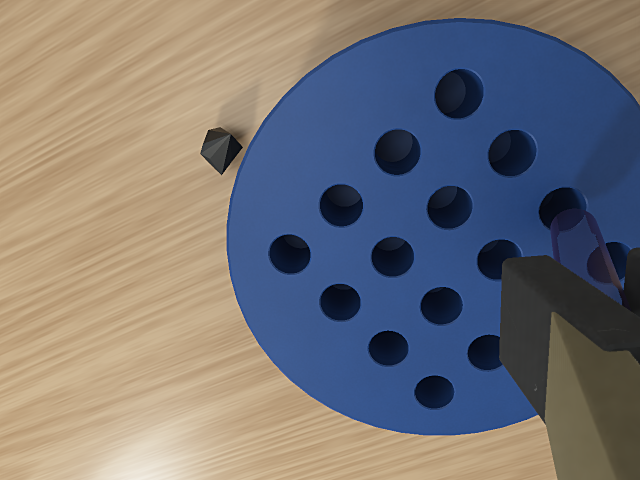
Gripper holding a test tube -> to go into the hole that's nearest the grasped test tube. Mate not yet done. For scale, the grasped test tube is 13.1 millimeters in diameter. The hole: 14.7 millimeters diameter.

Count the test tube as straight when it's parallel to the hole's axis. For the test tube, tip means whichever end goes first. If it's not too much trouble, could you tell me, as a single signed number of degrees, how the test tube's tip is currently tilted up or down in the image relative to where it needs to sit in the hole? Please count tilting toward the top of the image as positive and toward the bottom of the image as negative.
+4°
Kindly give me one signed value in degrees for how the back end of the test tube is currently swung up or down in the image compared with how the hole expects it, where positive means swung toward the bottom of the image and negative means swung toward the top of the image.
+4°
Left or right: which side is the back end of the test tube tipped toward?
Left
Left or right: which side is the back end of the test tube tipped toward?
Left
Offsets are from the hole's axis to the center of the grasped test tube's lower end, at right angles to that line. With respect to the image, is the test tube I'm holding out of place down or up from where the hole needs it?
down
